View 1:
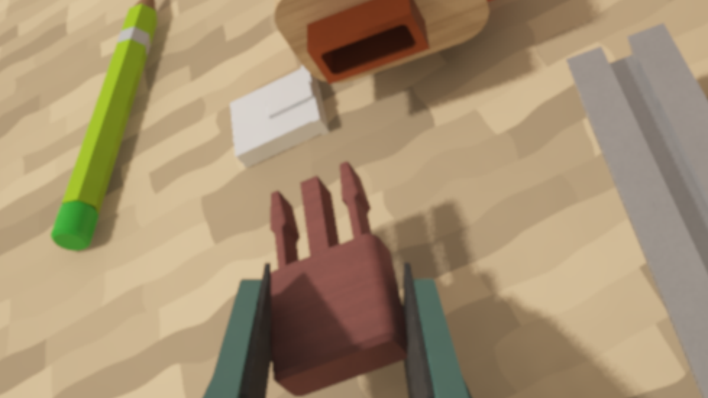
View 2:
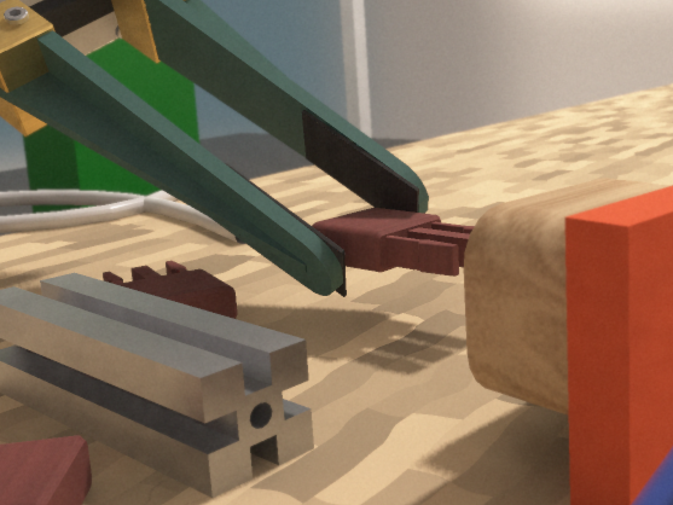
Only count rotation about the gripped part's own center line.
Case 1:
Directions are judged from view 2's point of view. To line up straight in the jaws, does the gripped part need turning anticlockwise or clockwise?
Anticlockwise
